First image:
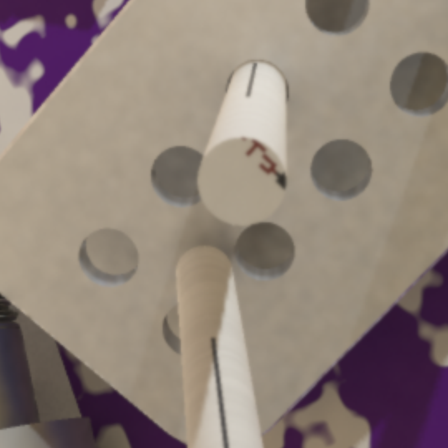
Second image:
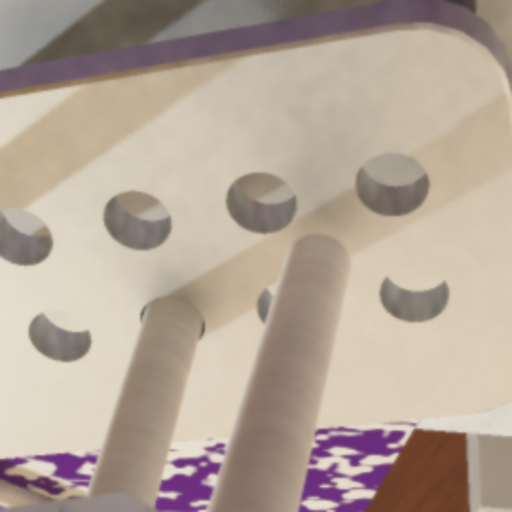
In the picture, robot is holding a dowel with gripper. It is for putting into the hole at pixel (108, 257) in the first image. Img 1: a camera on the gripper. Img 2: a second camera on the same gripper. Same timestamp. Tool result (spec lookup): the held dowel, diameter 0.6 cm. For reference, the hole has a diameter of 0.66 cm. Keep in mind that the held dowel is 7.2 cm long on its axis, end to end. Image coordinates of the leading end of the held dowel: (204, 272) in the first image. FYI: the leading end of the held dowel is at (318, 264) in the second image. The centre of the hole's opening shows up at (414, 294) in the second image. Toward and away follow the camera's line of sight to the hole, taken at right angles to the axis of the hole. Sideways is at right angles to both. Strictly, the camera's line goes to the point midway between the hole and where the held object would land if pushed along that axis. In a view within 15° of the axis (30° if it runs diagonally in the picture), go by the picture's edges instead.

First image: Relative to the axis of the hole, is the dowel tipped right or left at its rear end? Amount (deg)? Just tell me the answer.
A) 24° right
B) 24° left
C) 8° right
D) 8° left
C

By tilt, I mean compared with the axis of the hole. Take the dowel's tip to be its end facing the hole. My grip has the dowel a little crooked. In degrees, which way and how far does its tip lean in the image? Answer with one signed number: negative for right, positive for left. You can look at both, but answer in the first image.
8°
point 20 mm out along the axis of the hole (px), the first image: (80, 310)
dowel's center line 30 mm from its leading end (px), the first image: (220, 404)
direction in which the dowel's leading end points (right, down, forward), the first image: [-0.09, -0.46, 0.89]
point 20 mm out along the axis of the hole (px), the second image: (401, 433)
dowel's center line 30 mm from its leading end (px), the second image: (270, 442)
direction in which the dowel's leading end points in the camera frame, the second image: [0.17, -0.55, 0.82]
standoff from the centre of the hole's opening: 5 mm
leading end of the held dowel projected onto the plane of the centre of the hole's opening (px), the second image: (323, 232)
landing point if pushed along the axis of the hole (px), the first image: (207, 260)

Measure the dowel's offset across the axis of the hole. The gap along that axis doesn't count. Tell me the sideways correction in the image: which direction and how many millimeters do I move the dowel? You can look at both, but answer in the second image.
Right, 9 mm
